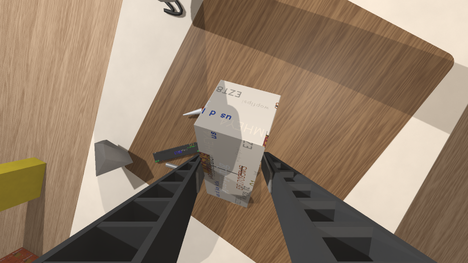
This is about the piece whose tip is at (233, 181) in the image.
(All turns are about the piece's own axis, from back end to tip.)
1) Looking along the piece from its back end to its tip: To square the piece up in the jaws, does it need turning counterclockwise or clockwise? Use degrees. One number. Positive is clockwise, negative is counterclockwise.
-19
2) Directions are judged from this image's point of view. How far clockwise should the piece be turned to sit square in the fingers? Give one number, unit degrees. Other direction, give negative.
-19
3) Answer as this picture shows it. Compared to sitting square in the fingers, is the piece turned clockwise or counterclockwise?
Clockwise
